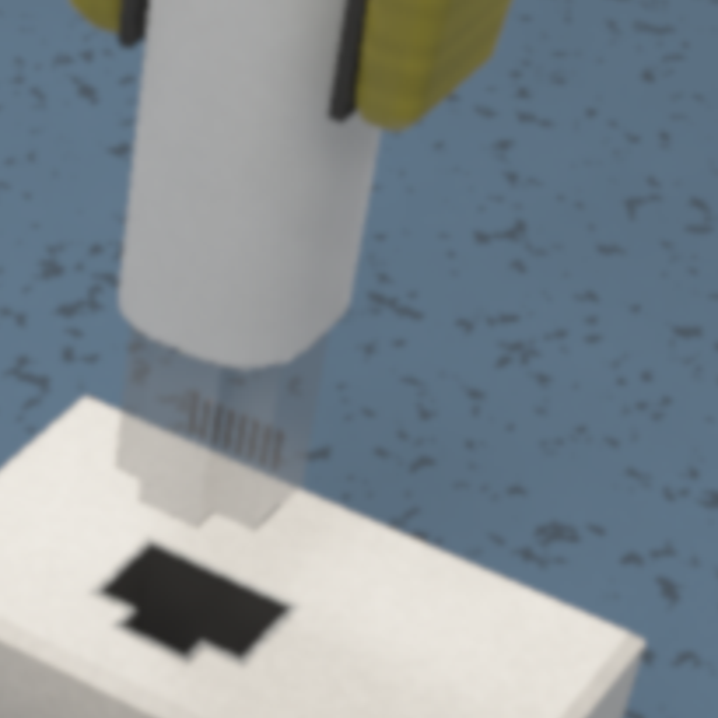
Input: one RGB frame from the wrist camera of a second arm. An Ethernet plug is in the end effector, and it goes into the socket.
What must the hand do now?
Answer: It's lined up and straight, so push it straight in.
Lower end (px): (207, 479)
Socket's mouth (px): (194, 599)
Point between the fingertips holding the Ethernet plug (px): (274, 47)
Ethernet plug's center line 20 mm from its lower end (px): (242, 241)
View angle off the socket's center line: 49°
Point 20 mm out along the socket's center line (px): (224, 383)
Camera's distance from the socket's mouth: 19.1 cm
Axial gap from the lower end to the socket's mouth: 11.3 mm
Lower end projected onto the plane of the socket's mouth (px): (191, 597)
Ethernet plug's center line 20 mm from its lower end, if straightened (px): (239, 242)
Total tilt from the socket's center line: 1°
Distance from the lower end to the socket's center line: 0.3 mm
